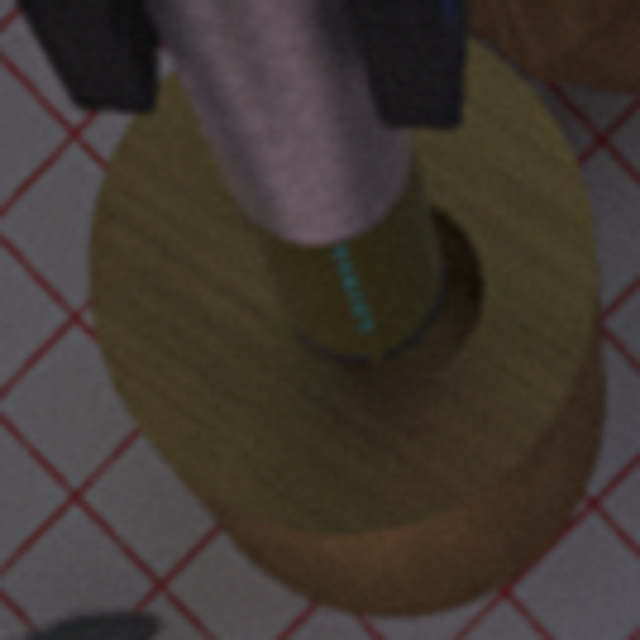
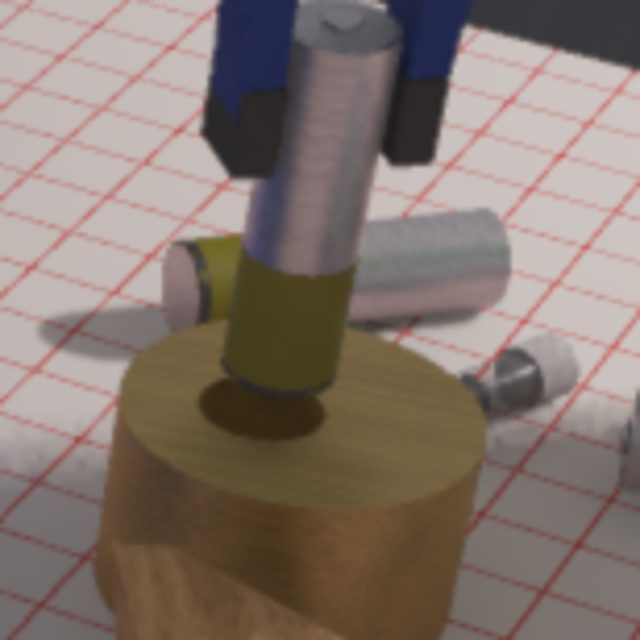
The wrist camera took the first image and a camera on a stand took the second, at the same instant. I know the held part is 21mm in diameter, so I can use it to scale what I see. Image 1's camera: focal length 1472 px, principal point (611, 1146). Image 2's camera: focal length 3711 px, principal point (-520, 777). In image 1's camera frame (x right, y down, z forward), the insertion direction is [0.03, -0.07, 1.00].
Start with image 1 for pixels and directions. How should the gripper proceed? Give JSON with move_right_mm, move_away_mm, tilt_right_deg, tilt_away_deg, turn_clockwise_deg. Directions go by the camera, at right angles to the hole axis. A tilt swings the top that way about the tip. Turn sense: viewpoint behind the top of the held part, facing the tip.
{"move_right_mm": 3.8, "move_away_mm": 1.0, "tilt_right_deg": -1, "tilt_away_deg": -2, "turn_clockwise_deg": 0}
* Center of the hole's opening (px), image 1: (395, 288)
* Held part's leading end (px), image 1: (361, 280)
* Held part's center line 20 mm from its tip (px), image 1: (328, 182)
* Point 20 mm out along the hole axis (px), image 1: (365, 200)
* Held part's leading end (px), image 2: (278, 369)
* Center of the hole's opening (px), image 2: (261, 408)
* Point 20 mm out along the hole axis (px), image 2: (277, 312)
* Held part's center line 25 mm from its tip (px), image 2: (299, 251)
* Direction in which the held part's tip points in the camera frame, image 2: [-0.02, 0.77, 0.63]
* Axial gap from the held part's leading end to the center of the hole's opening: 6.5 mm
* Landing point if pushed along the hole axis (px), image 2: (272, 399)
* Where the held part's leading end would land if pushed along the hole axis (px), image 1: (371, 306)
